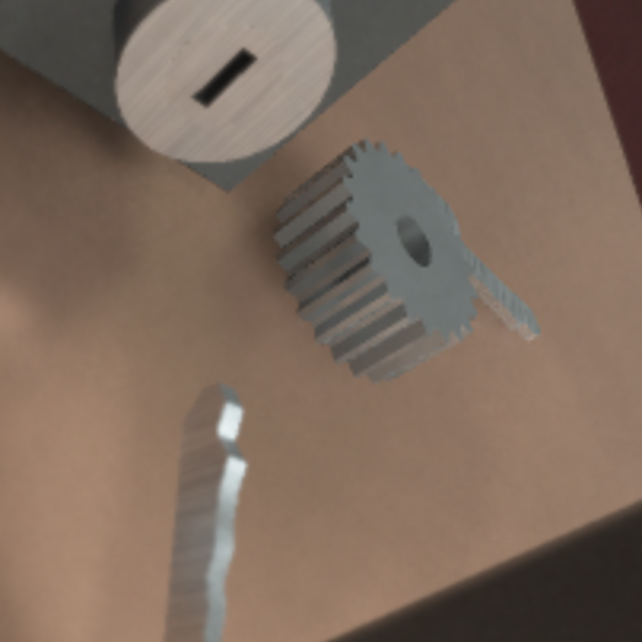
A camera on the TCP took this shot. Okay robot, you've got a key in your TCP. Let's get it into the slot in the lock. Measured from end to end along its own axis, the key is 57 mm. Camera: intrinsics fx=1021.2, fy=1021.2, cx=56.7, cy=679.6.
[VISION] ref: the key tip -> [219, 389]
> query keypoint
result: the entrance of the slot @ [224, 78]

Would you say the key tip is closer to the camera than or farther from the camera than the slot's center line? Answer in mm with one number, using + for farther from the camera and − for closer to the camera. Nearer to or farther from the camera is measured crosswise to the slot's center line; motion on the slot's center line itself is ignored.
3.2
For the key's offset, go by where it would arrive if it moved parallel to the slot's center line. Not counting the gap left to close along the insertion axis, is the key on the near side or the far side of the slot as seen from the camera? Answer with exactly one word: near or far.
far
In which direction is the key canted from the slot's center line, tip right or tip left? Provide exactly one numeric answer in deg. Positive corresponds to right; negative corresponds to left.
10
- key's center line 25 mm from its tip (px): [201, 595]
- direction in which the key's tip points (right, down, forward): [0.10, -0.99, 0.12]
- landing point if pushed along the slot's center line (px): [193, 105]
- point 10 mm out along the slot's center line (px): [230, 140]
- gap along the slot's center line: 42.9 mm
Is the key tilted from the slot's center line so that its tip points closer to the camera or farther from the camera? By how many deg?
closer, 9°
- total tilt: 13°
